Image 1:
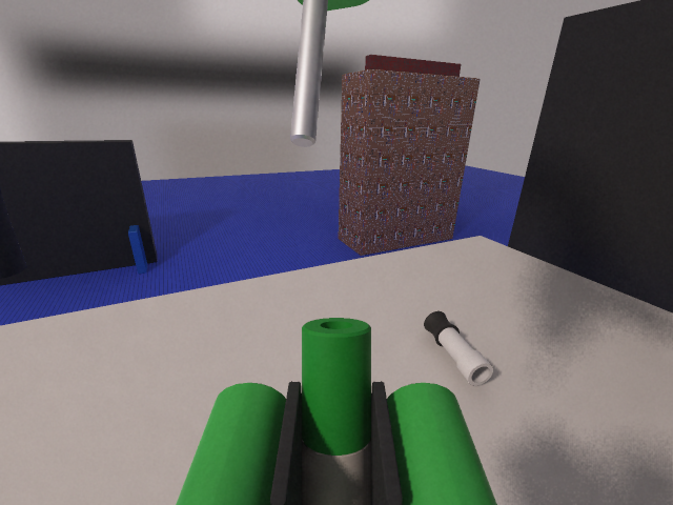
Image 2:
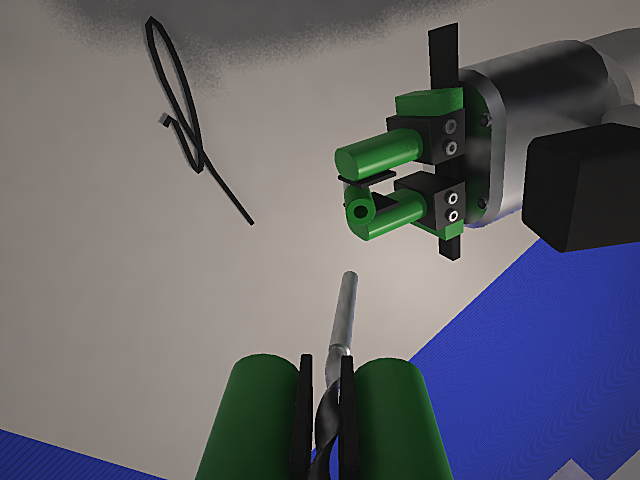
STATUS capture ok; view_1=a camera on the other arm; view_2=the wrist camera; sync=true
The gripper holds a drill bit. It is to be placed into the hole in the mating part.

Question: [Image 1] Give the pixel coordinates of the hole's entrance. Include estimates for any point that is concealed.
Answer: [336, 324]
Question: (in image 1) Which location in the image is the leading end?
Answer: [302, 142]
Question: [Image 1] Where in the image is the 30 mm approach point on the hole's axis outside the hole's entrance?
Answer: [336, 129]
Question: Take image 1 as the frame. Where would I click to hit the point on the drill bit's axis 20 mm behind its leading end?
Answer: [312, 34]
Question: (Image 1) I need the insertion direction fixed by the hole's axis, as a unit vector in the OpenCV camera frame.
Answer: [0.00, 1.00, 0.02]
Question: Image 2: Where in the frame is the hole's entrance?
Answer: [360, 212]
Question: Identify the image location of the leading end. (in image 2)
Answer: [350, 276]
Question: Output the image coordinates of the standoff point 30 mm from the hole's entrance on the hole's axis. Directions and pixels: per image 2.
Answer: [369, 256]
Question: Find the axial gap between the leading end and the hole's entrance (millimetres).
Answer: 29.9 mm
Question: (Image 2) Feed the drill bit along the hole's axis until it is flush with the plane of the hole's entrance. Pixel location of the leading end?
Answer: [346, 229]
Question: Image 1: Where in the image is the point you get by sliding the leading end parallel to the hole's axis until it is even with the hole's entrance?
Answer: [303, 316]
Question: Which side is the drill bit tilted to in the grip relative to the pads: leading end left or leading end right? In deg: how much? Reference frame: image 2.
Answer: Right, 8 deg
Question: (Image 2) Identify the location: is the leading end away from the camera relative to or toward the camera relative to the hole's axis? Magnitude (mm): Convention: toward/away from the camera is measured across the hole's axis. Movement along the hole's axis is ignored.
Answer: Away, 6.1 mm
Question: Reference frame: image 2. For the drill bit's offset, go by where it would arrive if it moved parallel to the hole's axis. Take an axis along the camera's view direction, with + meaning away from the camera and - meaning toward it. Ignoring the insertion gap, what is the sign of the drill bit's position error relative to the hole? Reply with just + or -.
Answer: +
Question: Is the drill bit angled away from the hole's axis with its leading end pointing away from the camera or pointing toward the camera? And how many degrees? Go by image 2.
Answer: Away, 4 deg
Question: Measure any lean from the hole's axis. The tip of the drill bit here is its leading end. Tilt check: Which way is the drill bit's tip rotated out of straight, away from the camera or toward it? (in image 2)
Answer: The tip is rotated 4° away from the camera.
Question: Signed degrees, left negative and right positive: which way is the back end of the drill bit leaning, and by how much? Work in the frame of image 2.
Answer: -7°
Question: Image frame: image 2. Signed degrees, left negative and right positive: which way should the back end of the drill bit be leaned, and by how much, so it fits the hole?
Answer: +7°
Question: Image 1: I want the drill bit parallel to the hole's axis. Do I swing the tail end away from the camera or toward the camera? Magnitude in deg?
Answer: Toward, 7 deg
